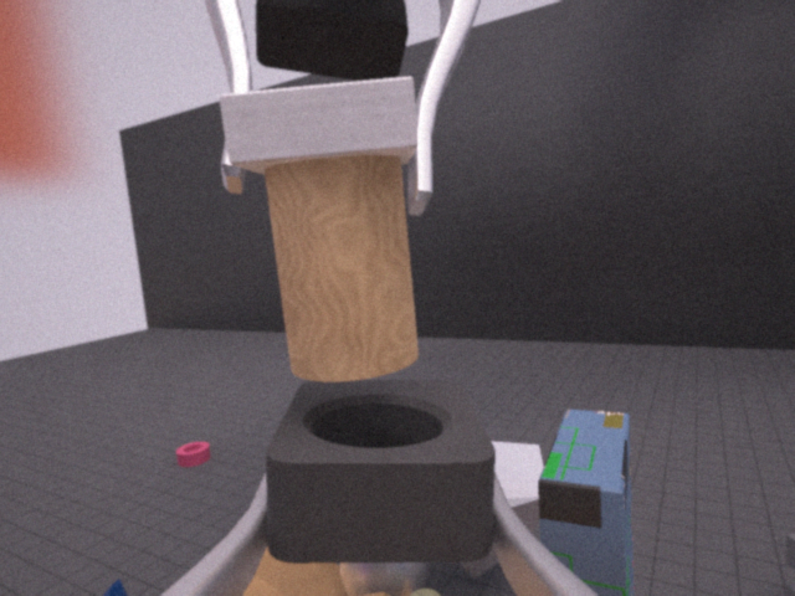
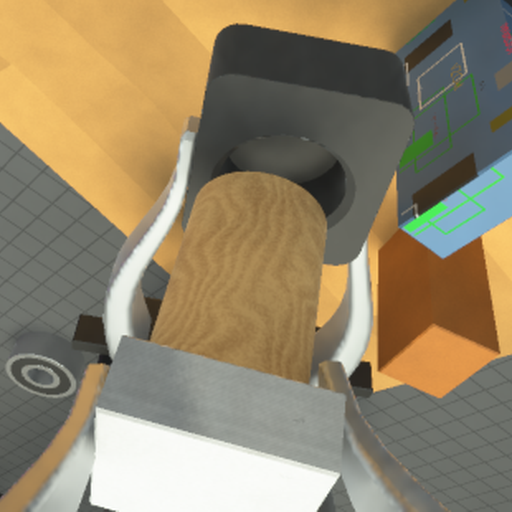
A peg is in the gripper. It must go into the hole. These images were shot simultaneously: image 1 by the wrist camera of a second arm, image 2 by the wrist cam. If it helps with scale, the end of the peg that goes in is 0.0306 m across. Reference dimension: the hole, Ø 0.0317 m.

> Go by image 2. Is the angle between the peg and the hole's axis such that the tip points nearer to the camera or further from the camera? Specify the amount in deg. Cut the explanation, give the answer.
1° nearer
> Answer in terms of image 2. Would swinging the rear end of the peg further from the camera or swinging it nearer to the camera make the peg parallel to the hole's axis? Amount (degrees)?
1° nearer
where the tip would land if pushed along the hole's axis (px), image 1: (355,413)
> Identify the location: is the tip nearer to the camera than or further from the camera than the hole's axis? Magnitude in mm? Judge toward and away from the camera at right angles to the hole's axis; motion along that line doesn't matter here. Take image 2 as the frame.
3 mm nearer
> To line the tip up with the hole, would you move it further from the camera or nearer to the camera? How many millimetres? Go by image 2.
3 mm further
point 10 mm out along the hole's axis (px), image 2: (281,220)
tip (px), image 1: (355,360)
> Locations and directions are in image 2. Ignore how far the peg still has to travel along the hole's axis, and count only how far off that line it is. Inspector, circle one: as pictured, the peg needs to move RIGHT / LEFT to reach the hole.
Right
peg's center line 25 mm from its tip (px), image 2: (239,313)
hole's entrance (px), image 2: (282,190)
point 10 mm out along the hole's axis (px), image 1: (378,377)
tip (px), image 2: (259,220)
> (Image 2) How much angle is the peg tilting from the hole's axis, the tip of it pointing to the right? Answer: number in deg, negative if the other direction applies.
6
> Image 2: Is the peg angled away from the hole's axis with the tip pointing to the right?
yes
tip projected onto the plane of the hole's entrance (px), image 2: (261,179)
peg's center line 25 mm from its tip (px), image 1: (343,257)
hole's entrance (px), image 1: (377,417)
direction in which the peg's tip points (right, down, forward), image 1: [0.09, 0.98, 0.17]
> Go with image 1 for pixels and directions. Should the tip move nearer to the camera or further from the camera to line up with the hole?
nearer
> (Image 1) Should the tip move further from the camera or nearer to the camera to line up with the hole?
nearer
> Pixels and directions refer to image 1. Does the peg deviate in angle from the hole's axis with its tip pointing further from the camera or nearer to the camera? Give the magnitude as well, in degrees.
2° further
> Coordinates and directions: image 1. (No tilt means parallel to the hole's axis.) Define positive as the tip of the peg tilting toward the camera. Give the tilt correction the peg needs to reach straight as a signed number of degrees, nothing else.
2
